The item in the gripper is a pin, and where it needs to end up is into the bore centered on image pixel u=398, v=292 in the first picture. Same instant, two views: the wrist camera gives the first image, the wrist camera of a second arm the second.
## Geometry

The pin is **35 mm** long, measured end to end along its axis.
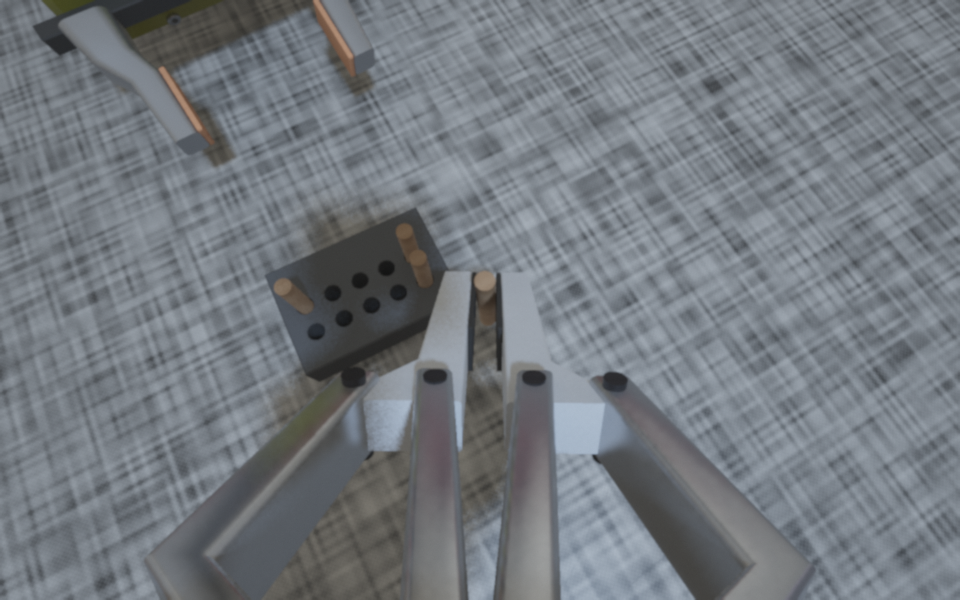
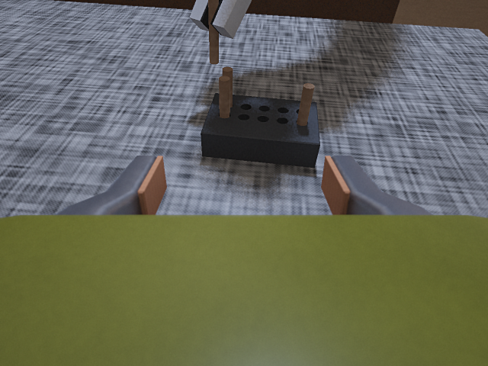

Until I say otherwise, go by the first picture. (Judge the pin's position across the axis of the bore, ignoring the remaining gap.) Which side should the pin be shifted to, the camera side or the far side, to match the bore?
The far side, 21.0 mm.
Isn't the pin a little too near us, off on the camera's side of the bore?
Yes
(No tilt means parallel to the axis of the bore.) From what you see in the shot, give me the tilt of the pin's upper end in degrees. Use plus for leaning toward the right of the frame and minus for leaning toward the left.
-2°
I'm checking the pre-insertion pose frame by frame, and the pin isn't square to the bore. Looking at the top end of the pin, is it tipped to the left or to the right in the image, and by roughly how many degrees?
To the left, about 2°
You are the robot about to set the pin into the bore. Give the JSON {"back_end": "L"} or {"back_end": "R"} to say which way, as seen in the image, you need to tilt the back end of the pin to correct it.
{"back_end": "R"}
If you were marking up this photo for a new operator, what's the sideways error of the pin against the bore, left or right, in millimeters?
Right, 27.2 mm
